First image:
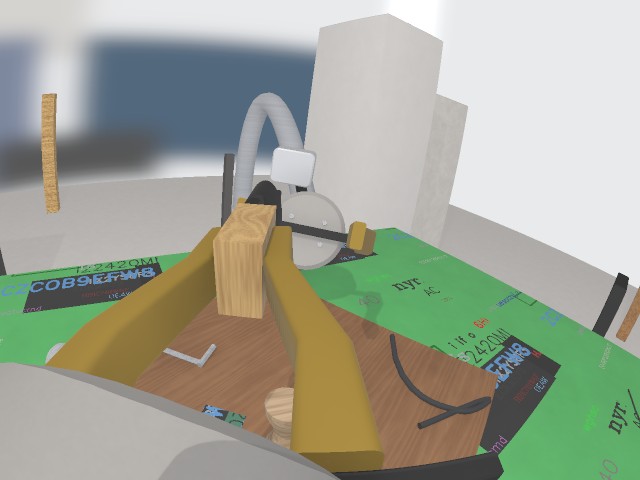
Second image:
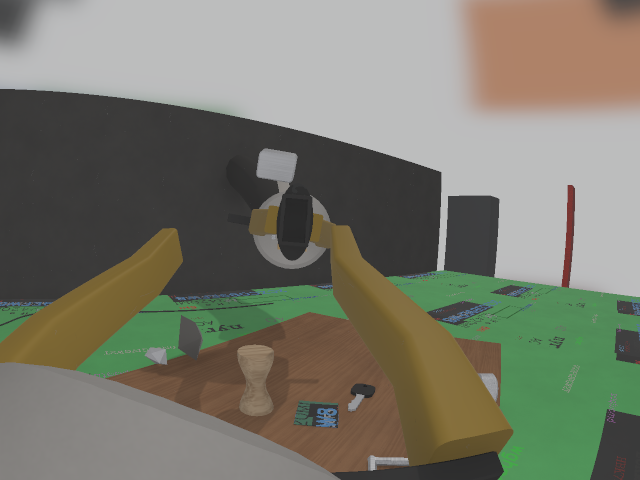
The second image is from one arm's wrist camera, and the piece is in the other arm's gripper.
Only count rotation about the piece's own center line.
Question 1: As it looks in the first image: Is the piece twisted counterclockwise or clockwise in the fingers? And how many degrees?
clockwise, 6°

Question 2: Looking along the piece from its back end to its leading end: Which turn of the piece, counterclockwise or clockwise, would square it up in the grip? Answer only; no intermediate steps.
counterclockwise

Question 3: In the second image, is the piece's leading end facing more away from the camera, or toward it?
toward

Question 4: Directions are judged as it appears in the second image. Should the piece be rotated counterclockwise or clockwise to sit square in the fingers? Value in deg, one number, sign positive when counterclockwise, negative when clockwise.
-6

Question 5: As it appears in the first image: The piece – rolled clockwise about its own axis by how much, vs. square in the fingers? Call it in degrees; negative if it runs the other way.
6
